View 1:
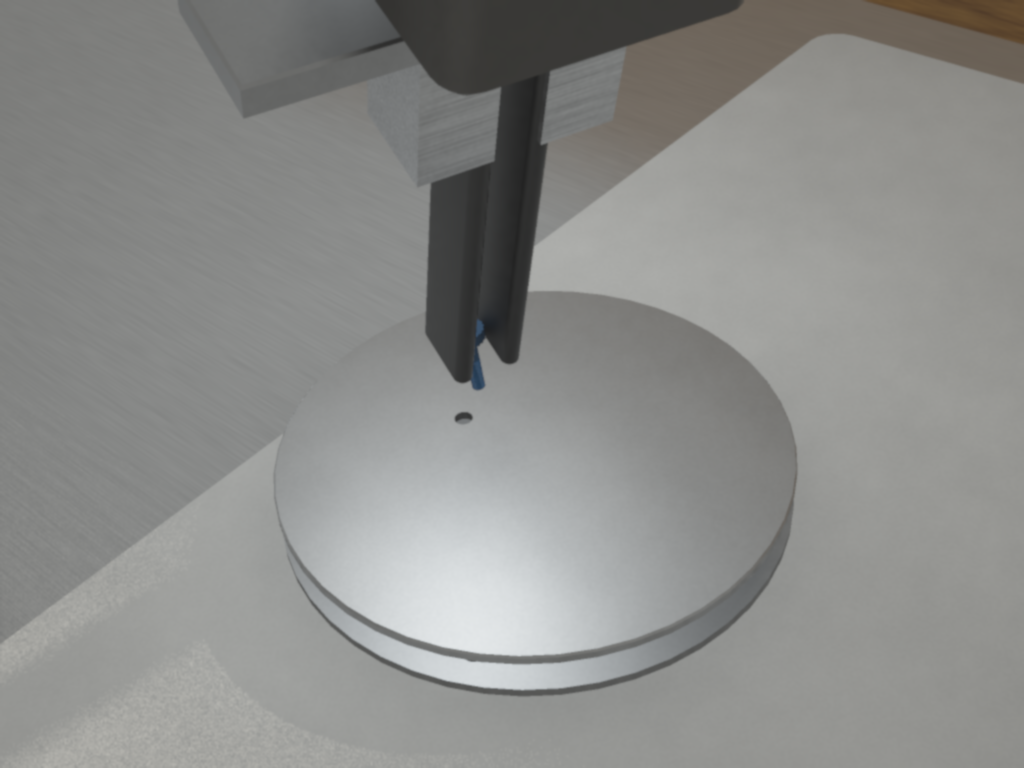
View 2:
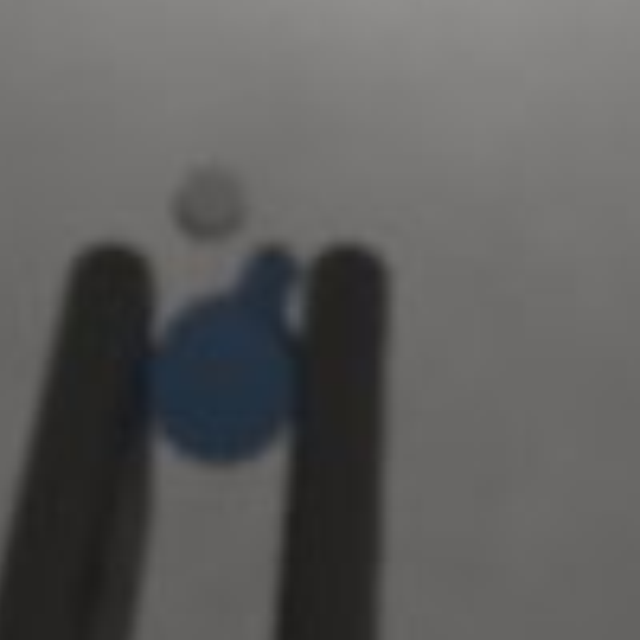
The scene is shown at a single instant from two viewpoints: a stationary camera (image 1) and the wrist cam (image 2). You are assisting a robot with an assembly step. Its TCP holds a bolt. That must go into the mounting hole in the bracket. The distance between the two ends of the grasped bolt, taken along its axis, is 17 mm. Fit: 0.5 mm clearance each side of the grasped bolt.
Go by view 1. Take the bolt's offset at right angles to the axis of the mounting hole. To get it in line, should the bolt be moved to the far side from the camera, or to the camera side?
To the camera side, 0.7 mm.
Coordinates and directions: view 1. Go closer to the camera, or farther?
Closer.
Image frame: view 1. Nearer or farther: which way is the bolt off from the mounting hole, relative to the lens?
Farther
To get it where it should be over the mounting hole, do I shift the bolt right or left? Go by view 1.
left
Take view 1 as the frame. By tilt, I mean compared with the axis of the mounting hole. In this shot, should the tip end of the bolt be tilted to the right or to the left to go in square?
It should be tilted to the left.
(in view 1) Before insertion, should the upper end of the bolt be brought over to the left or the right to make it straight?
right
